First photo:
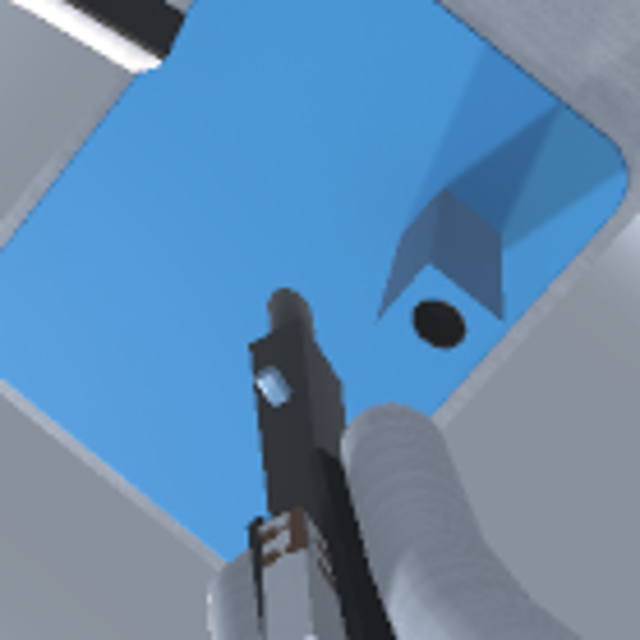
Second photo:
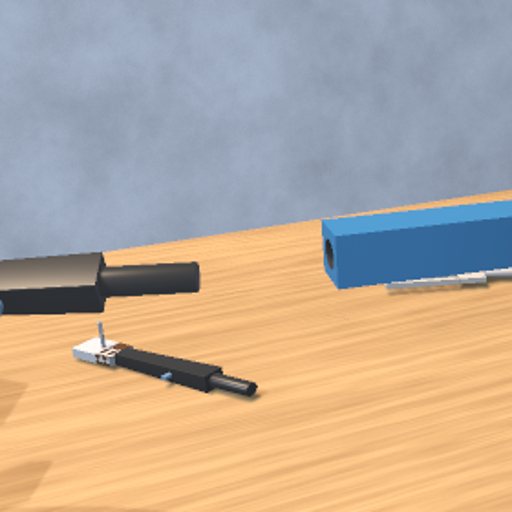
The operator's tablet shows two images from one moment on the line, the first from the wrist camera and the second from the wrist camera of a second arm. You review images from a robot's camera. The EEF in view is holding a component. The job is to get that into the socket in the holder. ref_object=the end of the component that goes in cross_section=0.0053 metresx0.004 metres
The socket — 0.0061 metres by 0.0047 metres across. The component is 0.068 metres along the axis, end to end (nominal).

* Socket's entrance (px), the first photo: (438, 323)
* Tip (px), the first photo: (289, 311)
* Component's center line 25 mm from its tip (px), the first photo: (301, 415)
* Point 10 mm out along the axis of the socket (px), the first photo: (435, 346)
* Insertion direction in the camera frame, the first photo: [0.19, -0.20, 0.96]
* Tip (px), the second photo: (198, 277)
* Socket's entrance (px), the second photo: (329, 254)
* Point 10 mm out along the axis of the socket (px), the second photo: (271, 260)
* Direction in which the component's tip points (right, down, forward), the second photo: [1.00, -0.06, 0.06]
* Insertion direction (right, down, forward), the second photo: [0.96, -0.14, 0.24]
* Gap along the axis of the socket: 23 mm
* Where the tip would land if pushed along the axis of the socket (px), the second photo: (349, 259)
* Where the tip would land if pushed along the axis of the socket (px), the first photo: (314, 263)
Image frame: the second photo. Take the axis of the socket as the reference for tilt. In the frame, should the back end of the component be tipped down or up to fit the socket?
down
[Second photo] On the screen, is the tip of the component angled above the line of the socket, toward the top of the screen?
No
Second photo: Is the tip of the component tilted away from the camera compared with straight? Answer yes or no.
no
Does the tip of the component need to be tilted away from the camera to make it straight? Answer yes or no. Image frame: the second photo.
yes
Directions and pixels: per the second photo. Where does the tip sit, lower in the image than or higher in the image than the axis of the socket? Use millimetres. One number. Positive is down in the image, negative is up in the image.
1
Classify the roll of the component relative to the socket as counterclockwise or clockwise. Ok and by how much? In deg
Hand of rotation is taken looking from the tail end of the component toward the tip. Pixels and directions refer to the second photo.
21° clockwise
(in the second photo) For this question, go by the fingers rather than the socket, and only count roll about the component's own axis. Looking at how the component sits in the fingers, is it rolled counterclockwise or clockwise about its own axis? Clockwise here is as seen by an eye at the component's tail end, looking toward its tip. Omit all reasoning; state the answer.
Clockwise
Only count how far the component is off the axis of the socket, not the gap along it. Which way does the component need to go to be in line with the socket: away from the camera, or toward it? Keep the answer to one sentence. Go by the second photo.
It needs to go away from the camera.
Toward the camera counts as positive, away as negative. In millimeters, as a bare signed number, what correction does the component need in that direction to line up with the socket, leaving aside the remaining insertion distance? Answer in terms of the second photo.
-15
